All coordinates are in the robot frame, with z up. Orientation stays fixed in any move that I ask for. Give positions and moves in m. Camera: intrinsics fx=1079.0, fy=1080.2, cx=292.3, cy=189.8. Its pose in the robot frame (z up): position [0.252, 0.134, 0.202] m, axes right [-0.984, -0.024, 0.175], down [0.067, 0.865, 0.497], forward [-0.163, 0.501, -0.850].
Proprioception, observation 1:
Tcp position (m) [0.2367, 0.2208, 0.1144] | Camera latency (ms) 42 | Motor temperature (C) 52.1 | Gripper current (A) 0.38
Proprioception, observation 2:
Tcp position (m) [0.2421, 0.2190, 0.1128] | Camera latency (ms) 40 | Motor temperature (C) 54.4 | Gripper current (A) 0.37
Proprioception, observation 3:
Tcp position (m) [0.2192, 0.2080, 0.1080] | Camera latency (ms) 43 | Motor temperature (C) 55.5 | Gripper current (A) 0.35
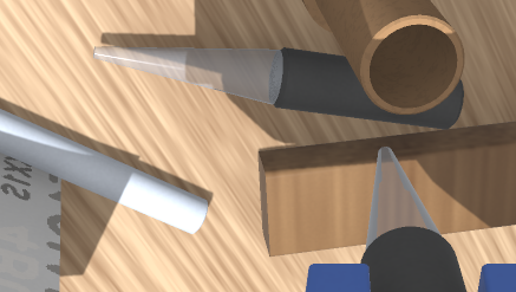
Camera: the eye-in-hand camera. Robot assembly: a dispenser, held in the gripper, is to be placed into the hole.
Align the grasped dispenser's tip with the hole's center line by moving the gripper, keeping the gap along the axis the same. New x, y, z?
[0.2155, 0.1944, 0.1080]
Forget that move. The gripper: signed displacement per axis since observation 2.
[-0.0229, -0.0110, -0.0048]
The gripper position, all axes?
[0.2192, 0.2080, 0.1080]
